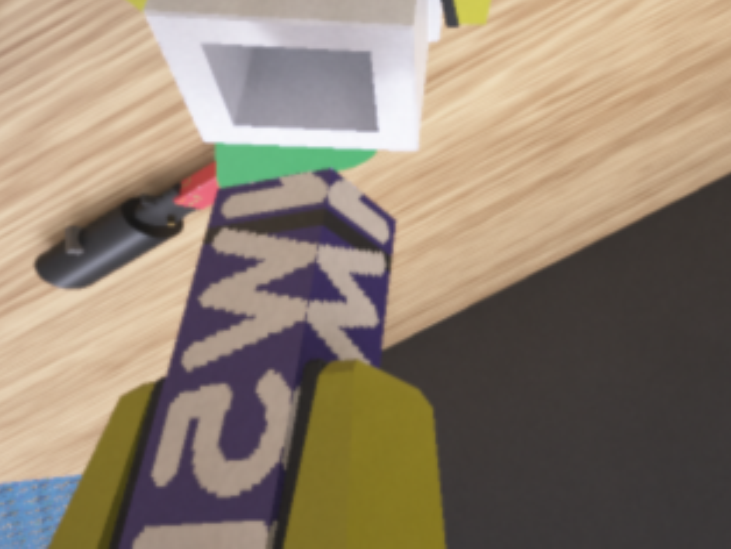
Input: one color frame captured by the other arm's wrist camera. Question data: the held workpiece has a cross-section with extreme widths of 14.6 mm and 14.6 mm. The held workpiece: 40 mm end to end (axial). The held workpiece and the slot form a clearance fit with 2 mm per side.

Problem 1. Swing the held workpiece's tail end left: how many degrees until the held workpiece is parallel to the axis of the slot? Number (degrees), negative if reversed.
0
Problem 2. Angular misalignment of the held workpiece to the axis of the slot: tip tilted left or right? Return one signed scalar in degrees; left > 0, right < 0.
0
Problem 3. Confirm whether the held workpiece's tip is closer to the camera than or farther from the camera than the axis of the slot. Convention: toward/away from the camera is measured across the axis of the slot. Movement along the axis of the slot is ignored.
Farther
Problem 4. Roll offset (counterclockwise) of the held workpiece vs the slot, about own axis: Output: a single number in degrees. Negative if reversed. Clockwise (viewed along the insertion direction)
26
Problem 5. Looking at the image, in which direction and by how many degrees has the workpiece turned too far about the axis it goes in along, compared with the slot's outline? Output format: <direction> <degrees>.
counterclockwise 26
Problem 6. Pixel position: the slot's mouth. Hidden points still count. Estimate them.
(297, 91)
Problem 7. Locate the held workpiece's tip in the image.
(310, 203)
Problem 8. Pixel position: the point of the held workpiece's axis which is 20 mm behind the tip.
(274, 393)
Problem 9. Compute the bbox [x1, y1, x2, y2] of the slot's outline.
[199, 42, 379, 133]
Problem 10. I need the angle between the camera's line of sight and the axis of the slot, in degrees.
59
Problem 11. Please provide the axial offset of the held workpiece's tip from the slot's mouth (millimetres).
12.0
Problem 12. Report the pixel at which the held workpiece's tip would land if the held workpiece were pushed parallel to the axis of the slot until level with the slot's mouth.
(327, 113)
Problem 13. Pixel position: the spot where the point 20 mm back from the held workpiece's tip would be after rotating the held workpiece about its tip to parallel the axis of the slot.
(274, 393)
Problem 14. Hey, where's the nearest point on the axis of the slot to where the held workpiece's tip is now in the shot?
(276, 184)
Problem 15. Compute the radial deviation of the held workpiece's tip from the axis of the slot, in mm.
5.7
